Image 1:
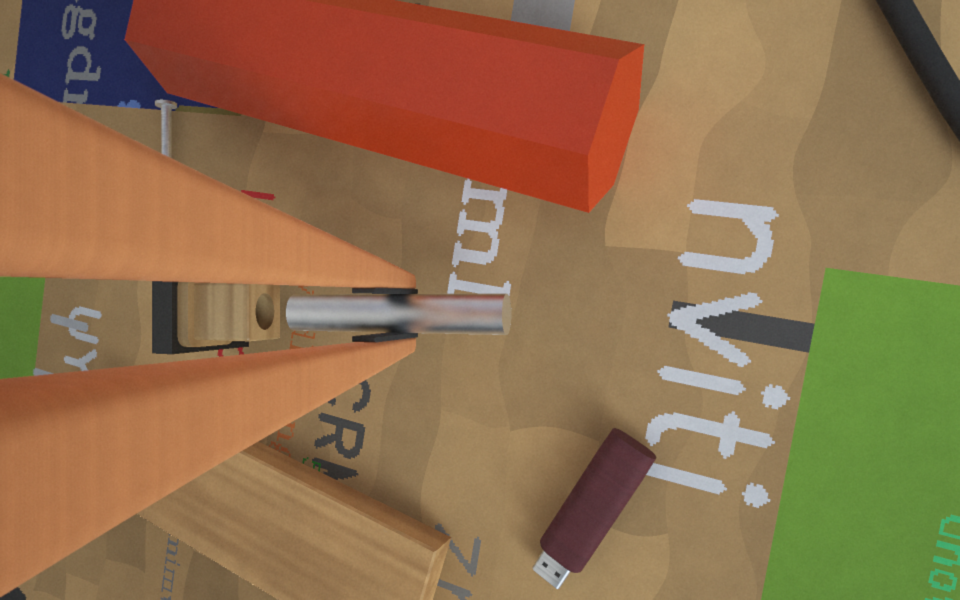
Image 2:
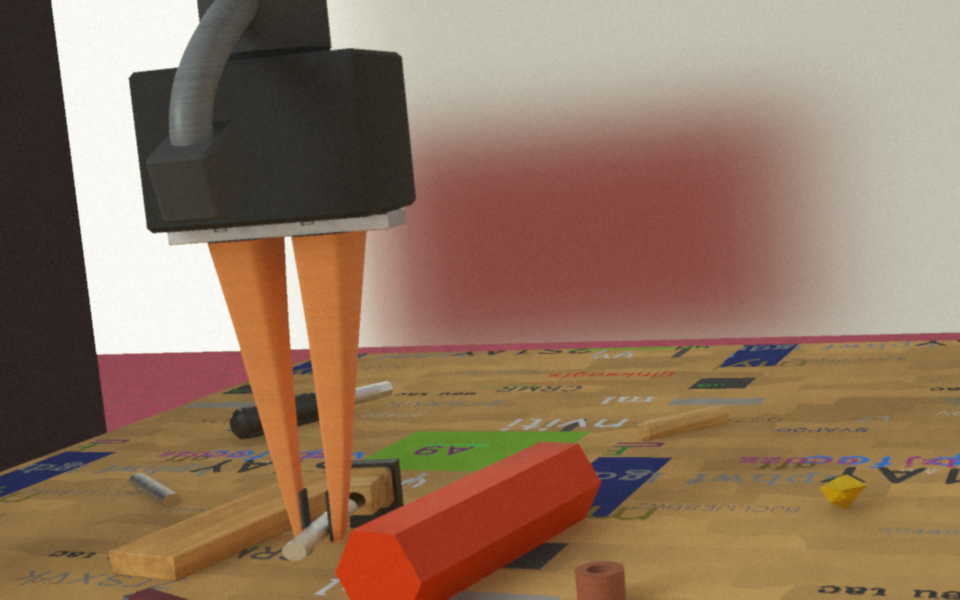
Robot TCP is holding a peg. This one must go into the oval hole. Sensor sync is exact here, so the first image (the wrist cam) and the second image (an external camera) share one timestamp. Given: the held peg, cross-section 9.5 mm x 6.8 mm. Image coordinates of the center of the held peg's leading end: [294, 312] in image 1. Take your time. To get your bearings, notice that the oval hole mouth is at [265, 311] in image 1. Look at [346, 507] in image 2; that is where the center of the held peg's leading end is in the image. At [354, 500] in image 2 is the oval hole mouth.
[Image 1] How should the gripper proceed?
It's lined up and straight, so push it straight in.
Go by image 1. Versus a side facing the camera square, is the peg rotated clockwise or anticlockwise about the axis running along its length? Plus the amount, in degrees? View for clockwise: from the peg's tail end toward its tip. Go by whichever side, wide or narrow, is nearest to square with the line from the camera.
anticlockwise, 1°
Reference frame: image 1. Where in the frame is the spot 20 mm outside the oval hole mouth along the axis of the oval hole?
[327, 312]
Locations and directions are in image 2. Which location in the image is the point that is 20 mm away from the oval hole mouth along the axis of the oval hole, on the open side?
[338, 514]
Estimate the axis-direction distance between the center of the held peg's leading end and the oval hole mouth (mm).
10 mm
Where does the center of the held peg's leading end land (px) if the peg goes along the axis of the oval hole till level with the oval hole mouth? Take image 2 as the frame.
[354, 500]
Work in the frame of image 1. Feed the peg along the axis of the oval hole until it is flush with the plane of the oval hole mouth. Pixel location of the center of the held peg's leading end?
[265, 312]
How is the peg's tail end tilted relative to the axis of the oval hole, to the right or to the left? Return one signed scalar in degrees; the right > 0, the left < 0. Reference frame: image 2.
0
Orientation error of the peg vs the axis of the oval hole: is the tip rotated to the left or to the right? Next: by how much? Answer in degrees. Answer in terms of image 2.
0°
